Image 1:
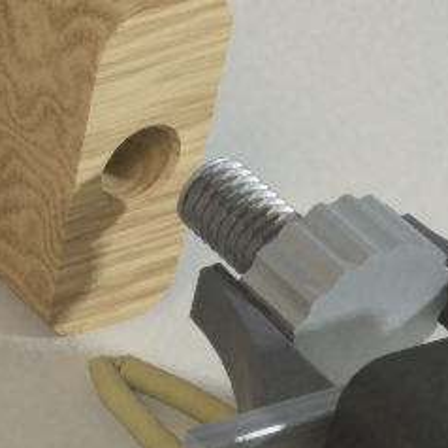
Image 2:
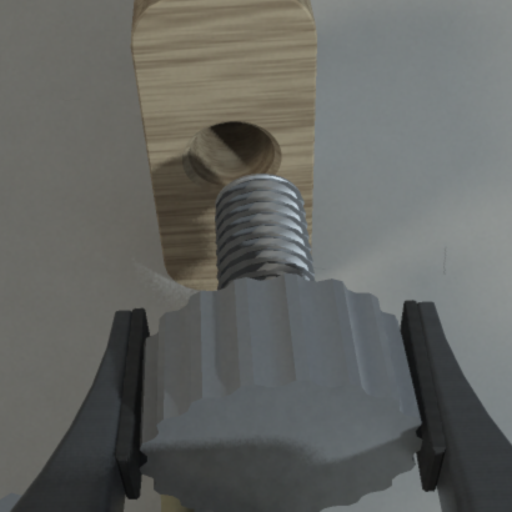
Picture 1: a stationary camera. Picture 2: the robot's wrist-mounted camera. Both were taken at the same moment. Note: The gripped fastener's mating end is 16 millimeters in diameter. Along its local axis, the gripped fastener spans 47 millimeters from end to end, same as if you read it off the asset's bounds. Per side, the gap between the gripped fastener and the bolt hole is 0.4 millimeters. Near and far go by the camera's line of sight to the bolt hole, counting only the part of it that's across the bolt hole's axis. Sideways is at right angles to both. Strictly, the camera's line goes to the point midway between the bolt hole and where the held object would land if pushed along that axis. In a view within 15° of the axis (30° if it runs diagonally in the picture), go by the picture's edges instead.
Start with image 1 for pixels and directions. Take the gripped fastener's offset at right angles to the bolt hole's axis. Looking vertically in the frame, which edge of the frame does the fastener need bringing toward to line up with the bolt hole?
The bottom edge
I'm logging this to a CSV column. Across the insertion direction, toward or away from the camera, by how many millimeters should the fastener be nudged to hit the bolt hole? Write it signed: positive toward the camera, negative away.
0.9
